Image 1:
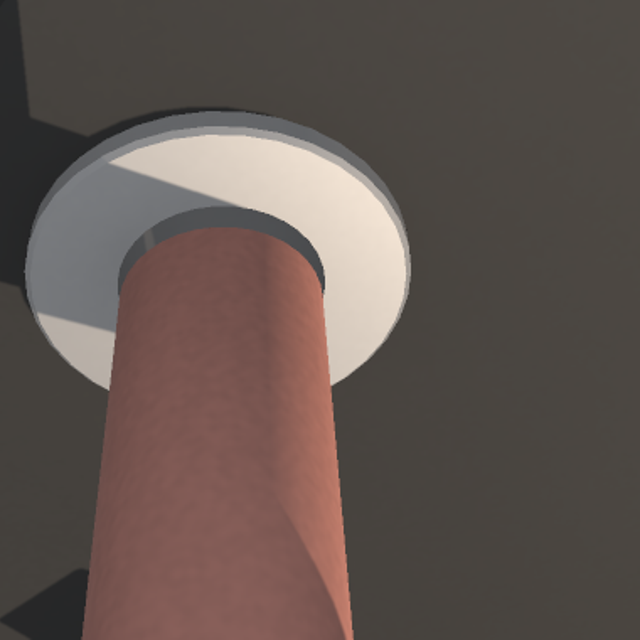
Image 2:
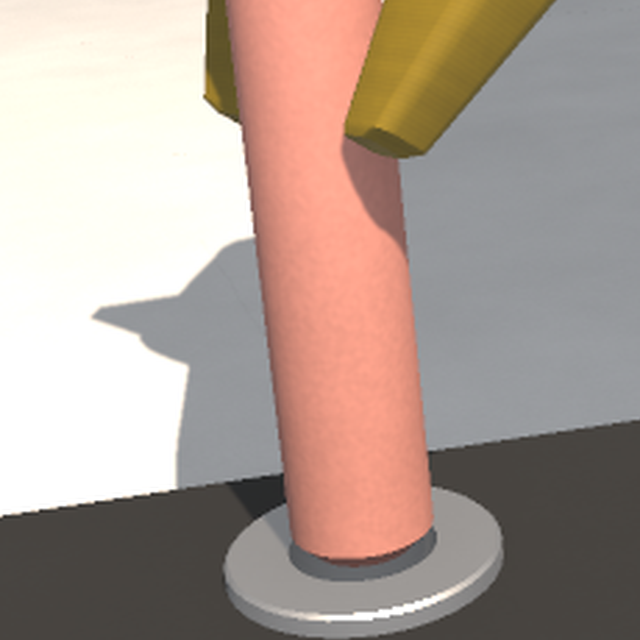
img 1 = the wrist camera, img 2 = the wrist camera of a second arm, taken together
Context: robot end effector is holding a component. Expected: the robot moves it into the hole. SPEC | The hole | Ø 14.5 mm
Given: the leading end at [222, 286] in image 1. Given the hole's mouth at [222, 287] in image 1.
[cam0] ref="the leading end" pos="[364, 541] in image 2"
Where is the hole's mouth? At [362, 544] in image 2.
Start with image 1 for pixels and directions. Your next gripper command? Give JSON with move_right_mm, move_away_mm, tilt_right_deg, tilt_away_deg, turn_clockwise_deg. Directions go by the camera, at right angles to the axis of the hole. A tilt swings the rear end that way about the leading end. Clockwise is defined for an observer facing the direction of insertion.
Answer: {"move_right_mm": 0.0, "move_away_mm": 0.2, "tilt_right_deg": 0, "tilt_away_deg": 0, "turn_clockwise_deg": 0}
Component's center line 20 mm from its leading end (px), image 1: [220, 517]
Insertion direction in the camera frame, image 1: [-0.13, -0.58, 0.80]
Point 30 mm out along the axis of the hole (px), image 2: [329, 250]
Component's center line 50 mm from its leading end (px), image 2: [308, 36]
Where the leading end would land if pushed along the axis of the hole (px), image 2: [364, 543]
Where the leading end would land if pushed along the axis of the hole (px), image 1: [222, 284]
